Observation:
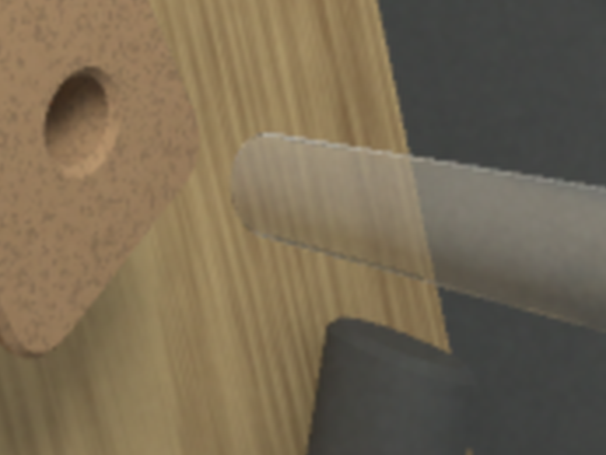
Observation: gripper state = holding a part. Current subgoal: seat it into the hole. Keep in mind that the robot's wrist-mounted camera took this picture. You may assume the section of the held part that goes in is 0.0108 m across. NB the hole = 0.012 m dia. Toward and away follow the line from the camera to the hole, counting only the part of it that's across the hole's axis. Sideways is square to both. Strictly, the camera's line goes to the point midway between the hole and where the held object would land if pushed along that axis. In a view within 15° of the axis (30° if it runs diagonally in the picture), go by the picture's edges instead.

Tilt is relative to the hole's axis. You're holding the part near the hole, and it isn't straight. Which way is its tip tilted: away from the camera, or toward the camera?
away
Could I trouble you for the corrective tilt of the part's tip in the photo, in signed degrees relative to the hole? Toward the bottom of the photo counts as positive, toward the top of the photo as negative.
-5.3°
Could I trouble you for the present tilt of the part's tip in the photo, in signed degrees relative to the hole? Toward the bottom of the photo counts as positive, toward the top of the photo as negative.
+5.3°
